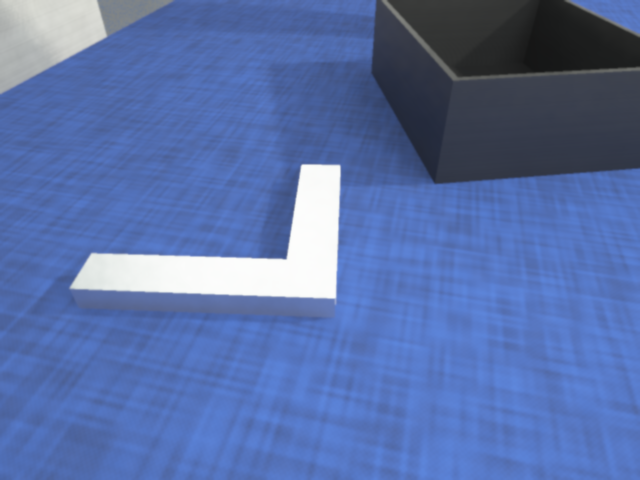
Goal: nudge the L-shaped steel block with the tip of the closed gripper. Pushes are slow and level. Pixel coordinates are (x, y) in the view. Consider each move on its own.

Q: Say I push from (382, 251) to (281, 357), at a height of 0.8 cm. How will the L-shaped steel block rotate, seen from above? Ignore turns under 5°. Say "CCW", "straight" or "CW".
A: CW

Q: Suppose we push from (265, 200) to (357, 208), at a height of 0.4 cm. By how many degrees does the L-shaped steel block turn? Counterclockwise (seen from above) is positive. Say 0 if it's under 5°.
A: -29

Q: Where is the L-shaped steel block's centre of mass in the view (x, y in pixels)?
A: (259, 252)

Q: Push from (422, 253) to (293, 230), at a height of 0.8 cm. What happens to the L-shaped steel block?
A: It slides, and turns counterclockwise by about 10° (seen from above).

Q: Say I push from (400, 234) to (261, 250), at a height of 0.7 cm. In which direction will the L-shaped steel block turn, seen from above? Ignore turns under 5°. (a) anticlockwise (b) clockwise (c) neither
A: c

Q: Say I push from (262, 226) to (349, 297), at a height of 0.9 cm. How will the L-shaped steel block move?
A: It slides, and turns clockwise by about 25° (seen from above).
